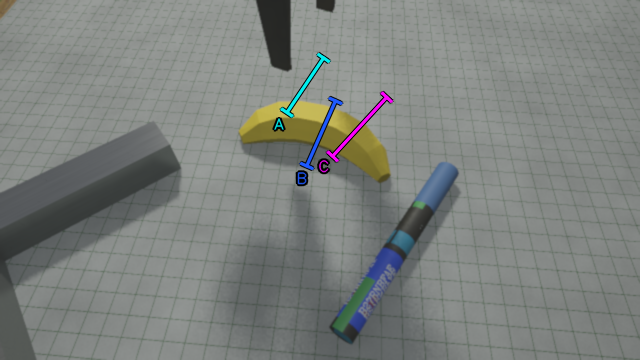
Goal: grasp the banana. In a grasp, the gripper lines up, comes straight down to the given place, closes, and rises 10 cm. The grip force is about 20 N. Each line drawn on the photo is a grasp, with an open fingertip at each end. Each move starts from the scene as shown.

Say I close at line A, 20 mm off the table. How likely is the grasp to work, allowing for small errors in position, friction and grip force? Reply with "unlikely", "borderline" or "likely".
unlikely

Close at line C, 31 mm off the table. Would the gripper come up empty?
Yes.
